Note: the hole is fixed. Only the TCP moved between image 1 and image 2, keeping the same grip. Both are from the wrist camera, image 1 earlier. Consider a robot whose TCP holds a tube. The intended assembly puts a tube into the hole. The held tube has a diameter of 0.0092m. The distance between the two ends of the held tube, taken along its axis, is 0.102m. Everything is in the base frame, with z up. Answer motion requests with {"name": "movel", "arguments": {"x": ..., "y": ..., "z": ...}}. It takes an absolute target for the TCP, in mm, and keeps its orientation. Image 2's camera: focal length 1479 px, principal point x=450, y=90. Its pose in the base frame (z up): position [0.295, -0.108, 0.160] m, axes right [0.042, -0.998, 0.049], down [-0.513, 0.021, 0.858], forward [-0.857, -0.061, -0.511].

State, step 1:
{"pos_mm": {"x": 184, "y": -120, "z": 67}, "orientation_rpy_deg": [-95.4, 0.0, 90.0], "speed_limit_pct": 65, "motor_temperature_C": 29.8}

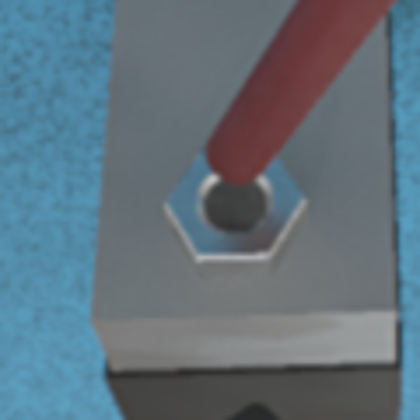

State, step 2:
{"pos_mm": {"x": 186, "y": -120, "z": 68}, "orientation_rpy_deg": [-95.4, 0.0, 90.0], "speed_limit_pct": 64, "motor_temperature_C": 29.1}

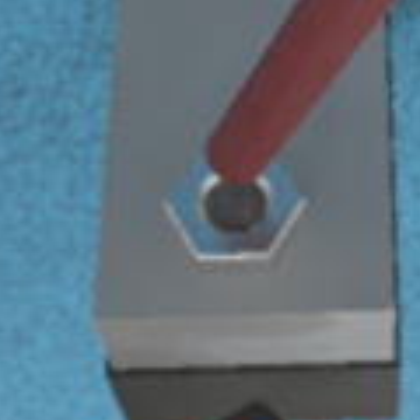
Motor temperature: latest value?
29.1 C

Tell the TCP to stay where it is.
{"name": "movel", "arguments": {"x": 186, "y": -120, "z": 68}}

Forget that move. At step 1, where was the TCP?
{"x": 184, "y": -120, "z": 67}
